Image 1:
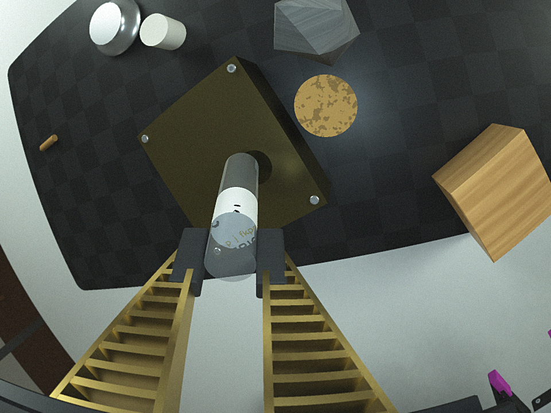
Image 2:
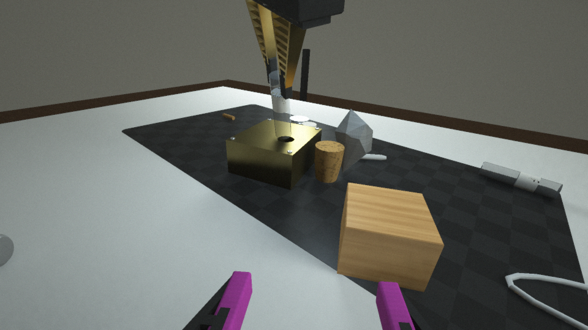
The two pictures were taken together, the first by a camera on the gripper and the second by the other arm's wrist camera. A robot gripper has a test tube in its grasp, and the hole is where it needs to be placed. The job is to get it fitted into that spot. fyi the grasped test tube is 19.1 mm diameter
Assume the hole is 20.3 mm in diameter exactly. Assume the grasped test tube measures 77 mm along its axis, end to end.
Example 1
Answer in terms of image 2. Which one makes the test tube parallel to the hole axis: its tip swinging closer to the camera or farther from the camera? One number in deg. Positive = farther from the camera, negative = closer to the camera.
-20
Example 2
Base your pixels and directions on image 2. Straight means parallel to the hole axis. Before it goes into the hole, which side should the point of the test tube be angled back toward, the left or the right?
It should be angled back toward the left.
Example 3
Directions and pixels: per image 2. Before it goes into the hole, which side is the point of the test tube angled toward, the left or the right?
It's angled toward the right.
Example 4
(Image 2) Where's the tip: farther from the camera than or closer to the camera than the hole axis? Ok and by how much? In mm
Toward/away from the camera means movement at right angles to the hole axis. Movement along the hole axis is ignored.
Farther, 6.1 mm
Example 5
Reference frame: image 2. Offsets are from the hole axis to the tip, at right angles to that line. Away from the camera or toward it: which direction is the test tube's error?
Away from the camera.
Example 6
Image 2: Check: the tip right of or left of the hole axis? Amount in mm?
Left, 3.1 mm
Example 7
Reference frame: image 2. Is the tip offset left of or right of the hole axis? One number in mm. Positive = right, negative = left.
-3.1
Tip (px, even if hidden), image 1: (241, 167)
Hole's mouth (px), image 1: (254, 167)
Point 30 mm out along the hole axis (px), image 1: (237, 180)
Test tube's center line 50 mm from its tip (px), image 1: (235, 219)
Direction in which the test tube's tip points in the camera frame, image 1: [-0.03, -0.56, 0.83]
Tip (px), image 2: (283, 134)
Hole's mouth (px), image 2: (286, 139)
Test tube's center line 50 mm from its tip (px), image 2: (280, 98)
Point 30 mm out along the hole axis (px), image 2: (286, 114)
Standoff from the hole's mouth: 3.2 mm
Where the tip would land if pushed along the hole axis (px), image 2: (283, 137)
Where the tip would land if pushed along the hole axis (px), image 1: (243, 166)
